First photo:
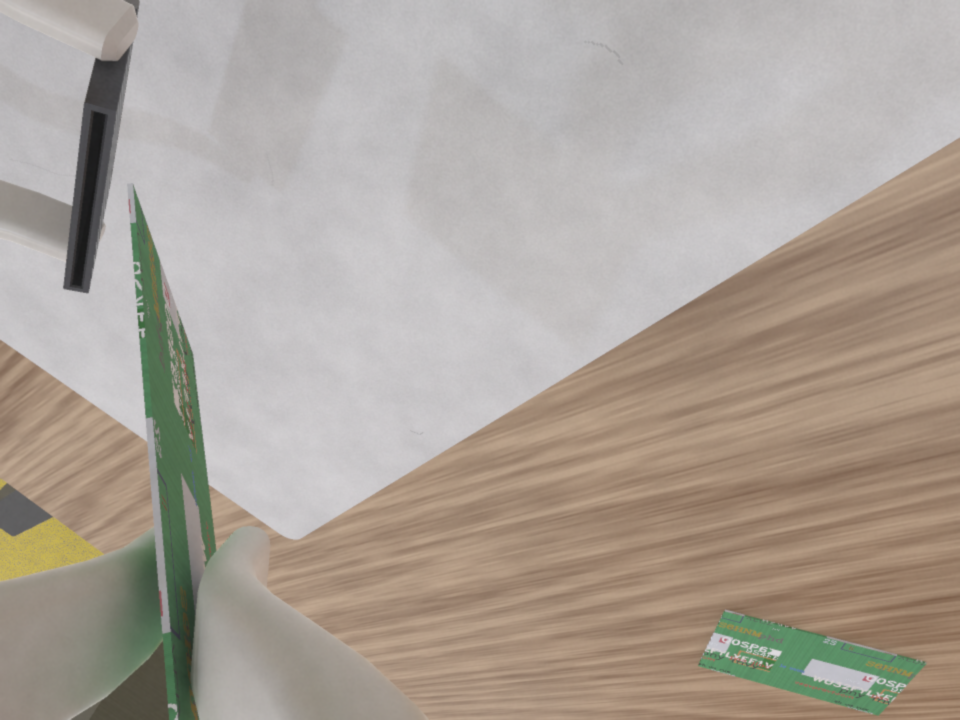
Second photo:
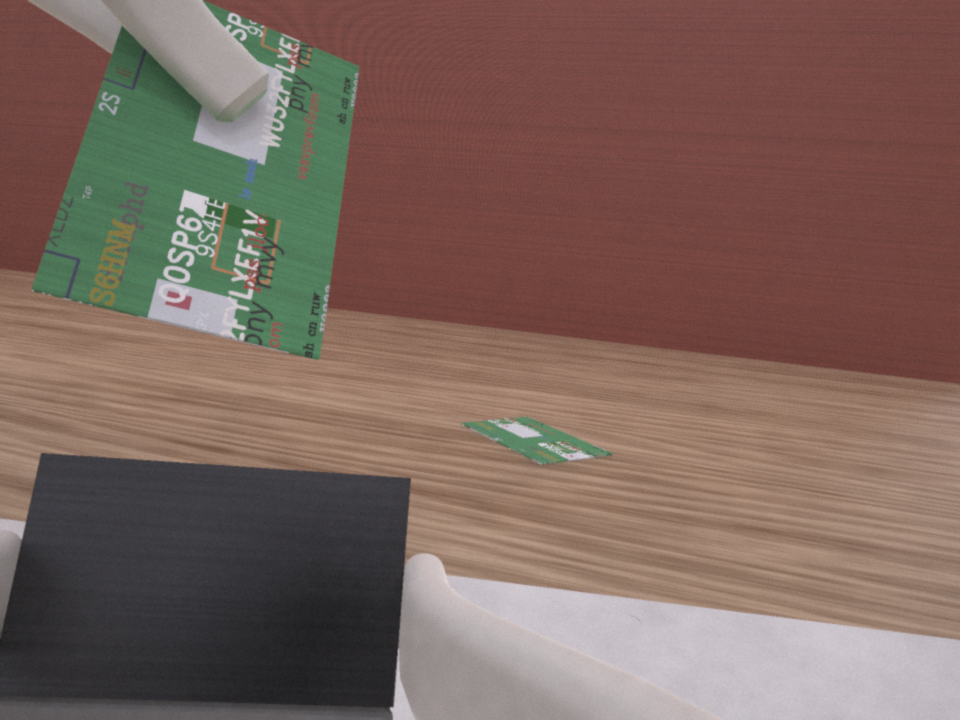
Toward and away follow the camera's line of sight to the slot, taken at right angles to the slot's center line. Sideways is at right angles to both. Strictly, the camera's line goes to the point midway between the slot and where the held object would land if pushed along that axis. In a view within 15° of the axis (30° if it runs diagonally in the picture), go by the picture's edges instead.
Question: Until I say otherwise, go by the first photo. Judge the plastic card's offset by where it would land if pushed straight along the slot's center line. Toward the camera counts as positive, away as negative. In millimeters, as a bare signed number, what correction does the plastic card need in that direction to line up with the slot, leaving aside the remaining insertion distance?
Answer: -16

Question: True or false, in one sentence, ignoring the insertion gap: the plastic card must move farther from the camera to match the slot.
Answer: True, it must move farther from the camera.

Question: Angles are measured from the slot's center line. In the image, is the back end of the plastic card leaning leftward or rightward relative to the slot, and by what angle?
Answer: Rightward, 9.7°

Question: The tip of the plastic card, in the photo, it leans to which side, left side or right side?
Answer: left

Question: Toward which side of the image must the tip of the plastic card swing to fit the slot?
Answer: Right

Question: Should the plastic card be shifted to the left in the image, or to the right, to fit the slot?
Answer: It should be shifted to the left.

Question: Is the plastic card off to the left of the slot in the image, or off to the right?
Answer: It's off to the right.

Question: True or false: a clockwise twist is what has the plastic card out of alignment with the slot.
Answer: False
